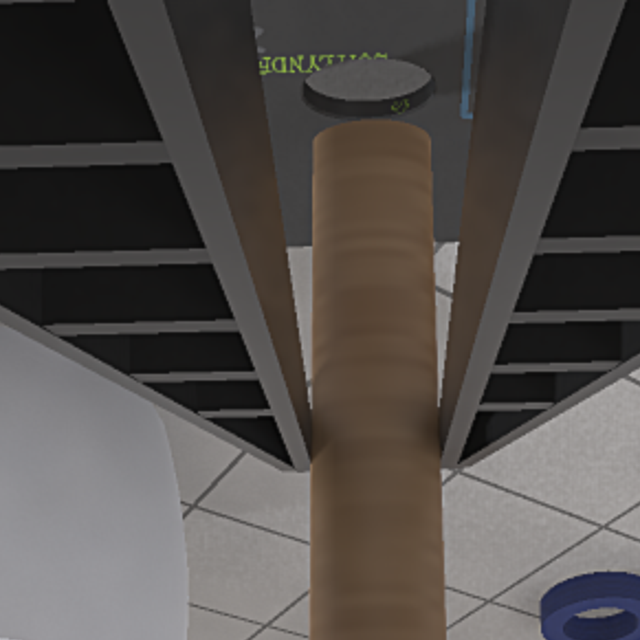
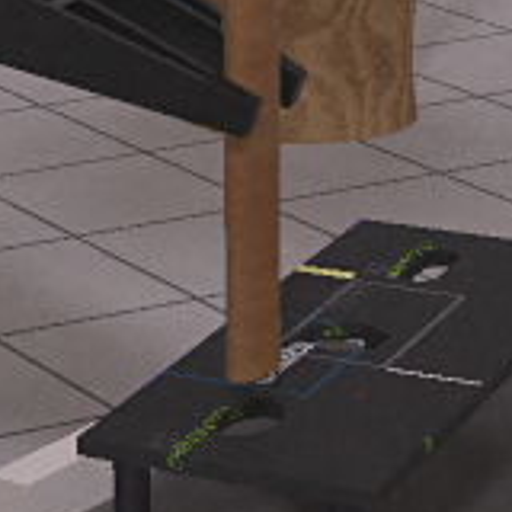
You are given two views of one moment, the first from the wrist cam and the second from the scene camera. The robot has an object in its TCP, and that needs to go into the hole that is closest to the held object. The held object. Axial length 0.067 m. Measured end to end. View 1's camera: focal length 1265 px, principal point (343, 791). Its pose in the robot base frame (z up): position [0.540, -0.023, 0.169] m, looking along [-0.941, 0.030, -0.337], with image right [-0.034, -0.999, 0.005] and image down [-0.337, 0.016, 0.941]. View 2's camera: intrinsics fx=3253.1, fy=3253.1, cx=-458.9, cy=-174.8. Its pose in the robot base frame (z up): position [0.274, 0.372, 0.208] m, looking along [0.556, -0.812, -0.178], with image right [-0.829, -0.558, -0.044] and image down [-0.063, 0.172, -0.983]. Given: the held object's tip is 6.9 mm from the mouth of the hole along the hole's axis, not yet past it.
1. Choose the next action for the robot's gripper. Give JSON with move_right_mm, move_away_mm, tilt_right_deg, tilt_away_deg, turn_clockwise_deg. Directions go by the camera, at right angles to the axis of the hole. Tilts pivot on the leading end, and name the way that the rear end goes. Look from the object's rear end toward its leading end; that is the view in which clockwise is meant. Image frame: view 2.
{"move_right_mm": -0.6, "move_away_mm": -0.1, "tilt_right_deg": 0, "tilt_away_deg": 0, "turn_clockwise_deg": 0}
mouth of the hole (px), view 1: (368, 90)
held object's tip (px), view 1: (371, 141)
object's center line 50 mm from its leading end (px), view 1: (376, 540)
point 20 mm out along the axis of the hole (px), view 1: (370, 233)
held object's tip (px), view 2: (253, 367)
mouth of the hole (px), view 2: (249, 416)
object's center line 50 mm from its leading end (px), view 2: (251, 5)
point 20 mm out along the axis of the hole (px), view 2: (248, 274)
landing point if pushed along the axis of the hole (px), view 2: (253, 416)
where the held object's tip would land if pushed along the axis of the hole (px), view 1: (370, 94)
